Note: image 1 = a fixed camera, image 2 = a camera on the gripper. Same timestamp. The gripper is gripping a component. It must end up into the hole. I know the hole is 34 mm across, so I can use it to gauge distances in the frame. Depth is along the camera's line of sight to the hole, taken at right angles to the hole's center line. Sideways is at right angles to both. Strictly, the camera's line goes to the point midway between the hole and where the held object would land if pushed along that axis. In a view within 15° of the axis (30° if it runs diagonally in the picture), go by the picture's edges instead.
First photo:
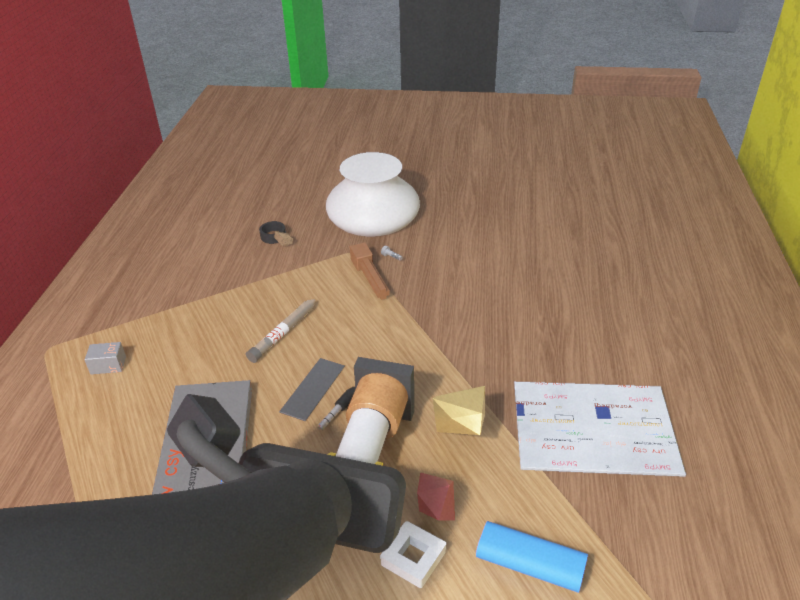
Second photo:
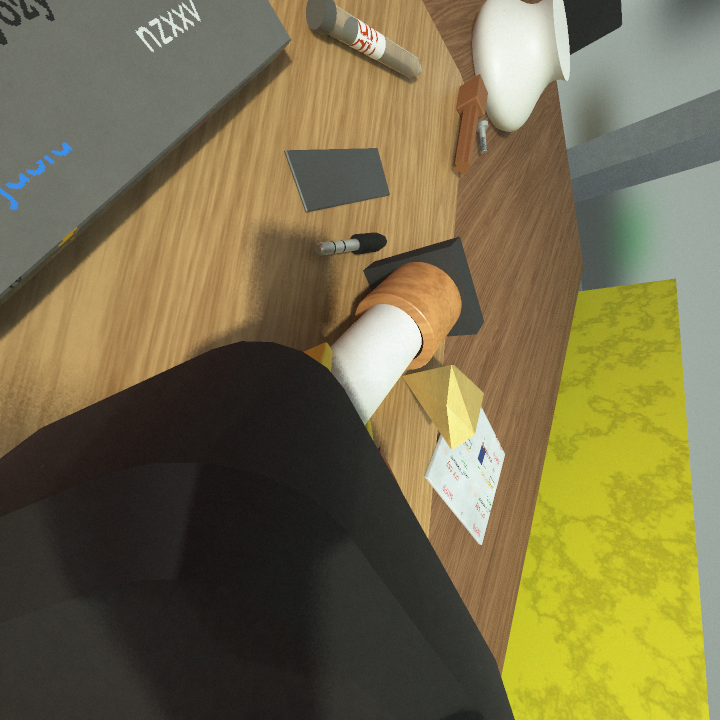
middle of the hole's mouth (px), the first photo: x=371, y=422
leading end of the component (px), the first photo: x=370, y=422
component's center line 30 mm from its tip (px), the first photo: x=360, y=449
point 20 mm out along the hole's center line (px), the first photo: x=364, y=440
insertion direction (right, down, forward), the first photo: [0.25, -0.61, 0.75]
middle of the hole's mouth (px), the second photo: x=392, y=334
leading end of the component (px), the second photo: x=391, y=332
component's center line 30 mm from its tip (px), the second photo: x=359, y=370
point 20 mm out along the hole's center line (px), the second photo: x=371, y=358
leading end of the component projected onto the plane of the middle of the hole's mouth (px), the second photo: x=391, y=332
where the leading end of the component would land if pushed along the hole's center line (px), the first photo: x=370, y=421

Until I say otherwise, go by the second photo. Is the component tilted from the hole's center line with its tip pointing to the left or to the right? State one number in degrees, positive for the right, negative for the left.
0

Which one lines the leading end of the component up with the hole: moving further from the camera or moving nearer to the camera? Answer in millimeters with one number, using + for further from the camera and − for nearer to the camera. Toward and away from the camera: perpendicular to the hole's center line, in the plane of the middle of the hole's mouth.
+1
